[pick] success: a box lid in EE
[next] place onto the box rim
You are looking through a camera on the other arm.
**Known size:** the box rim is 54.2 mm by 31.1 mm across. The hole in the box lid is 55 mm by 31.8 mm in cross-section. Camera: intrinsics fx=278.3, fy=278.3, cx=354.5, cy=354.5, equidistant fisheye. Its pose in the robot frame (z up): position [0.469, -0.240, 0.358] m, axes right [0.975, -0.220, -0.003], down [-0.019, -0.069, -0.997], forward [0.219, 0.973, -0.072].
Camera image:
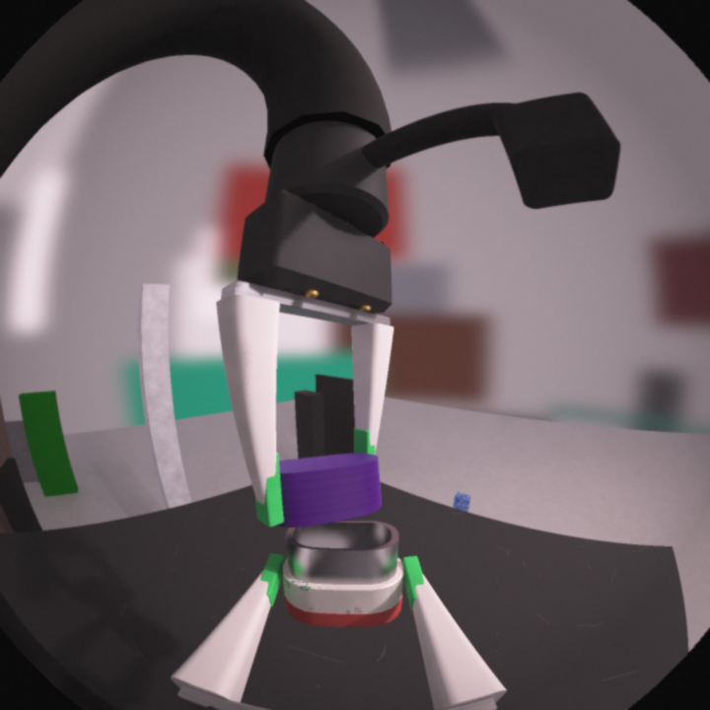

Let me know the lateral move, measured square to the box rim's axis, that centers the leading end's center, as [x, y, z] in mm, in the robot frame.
[7.9, -5.5, 0.8]

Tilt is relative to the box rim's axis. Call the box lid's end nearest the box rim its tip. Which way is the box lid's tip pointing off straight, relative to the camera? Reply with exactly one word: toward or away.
toward

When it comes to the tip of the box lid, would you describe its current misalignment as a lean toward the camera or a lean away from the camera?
Toward

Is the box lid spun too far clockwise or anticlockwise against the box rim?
anticlockwise

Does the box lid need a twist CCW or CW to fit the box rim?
It needs a 20° twist CW.

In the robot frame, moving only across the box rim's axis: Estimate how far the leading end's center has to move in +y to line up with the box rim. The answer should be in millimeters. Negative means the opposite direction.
-5.5

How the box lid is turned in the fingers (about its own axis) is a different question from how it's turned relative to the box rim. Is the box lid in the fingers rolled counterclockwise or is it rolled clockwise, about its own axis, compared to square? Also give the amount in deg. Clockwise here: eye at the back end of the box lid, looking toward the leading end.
clockwise, 30°

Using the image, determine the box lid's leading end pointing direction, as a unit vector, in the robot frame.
[0.03, -0.27, -0.96]

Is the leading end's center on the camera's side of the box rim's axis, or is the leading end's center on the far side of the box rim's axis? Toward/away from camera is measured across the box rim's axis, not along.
far side

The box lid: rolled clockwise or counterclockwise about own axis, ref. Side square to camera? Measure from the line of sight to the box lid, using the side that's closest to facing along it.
counterclockwise

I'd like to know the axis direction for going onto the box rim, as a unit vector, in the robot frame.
[-0.05, -0.20, -0.98]

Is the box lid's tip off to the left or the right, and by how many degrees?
The right, 5°

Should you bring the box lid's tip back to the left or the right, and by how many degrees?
The left, 5°
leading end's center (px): (323, 510)
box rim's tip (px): (342, 534)
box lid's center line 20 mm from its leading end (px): (319, 472)
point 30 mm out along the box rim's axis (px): (341, 478)
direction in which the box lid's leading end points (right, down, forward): [0.09, 0.98, -0.19]
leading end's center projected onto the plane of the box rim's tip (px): (324, 530)
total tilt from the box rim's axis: 6°
